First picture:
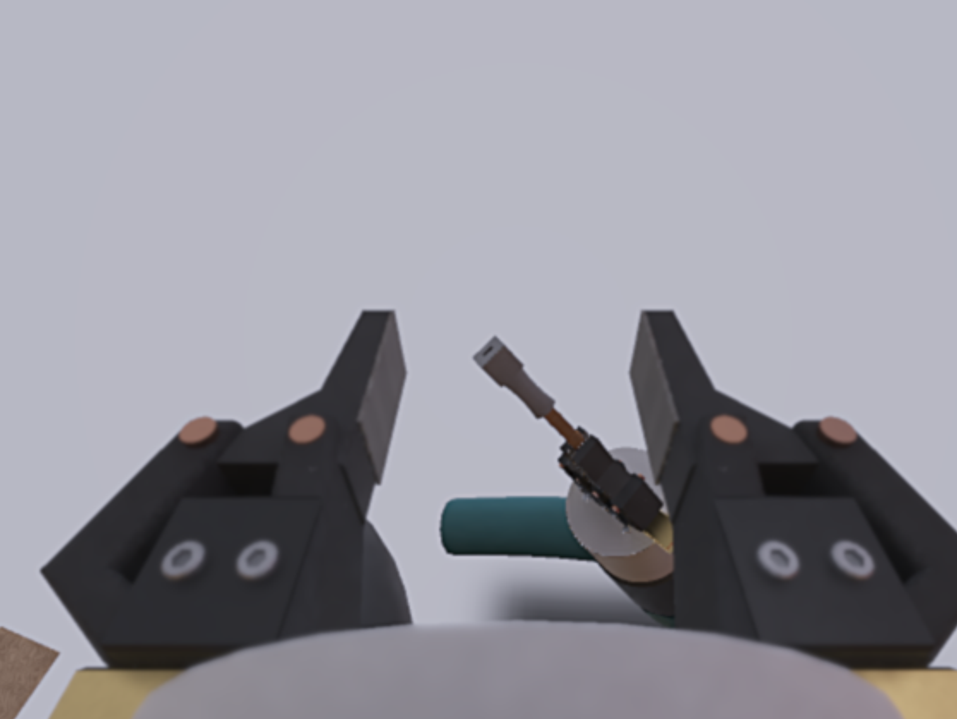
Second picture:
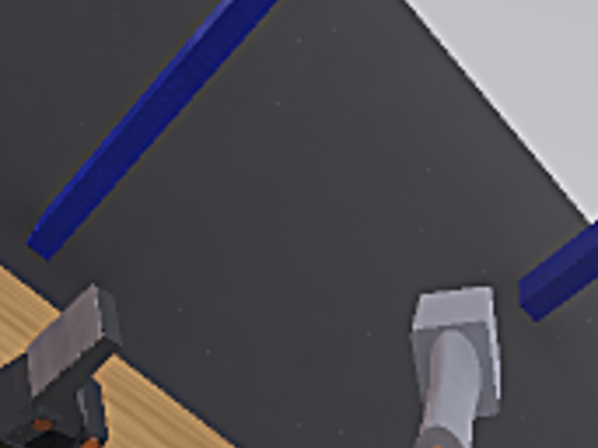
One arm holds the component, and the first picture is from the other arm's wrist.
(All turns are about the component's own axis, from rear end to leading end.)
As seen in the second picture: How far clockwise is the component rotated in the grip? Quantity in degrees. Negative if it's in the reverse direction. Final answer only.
-9

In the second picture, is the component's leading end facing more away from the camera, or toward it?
away
